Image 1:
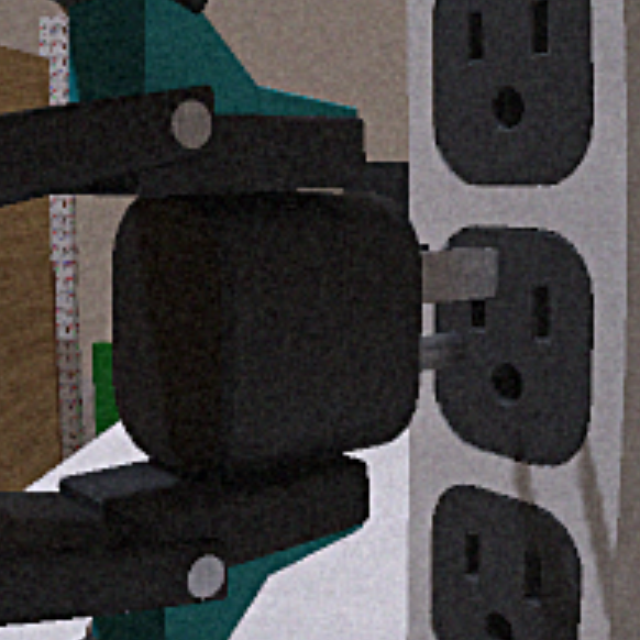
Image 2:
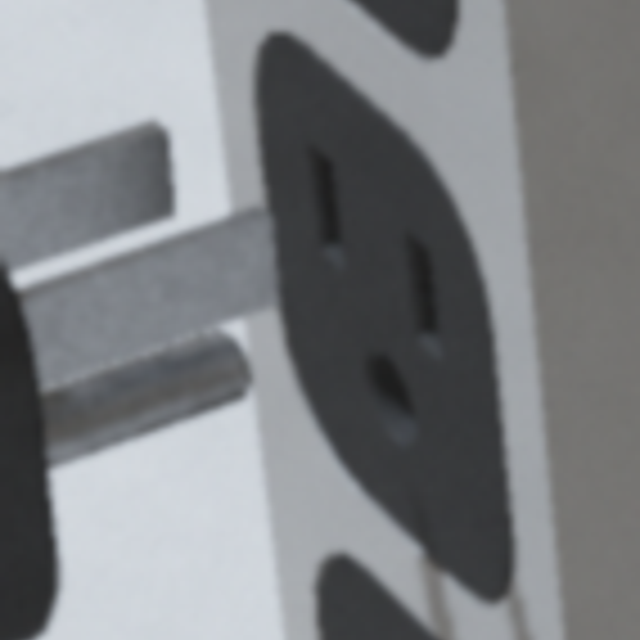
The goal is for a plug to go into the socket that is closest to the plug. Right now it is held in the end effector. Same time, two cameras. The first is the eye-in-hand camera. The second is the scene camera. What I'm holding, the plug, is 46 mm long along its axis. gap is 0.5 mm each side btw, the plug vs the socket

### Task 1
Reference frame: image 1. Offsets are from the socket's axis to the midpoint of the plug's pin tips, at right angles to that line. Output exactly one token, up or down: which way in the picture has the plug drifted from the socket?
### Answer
up
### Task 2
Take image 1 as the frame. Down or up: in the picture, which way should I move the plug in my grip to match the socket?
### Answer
down
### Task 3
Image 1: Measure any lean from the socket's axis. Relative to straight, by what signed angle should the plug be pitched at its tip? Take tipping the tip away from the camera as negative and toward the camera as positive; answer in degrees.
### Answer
+3°
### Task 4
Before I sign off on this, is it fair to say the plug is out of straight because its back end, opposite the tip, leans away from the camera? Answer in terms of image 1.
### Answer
No
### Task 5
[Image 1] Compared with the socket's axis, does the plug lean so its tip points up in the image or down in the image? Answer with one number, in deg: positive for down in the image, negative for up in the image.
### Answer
1
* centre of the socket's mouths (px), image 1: (507, 344)
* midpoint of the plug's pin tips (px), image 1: (457, 306)
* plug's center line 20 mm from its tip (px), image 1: (345, 317)
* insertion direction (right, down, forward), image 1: [0.80, -0.01, 0.59]
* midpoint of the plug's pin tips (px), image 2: (228, 281)
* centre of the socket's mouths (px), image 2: (382, 320)
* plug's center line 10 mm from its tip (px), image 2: (82, 332)
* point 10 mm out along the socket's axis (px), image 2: (237, 371)
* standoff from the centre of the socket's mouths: 0.98 cm
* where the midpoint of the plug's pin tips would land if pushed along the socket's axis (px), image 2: (372, 231)
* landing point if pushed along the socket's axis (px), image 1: (507, 299)
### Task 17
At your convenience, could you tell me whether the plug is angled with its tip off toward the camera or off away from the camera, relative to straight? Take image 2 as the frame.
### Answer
Away
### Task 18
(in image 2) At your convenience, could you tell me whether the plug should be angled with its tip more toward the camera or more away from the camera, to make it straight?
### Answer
Toward
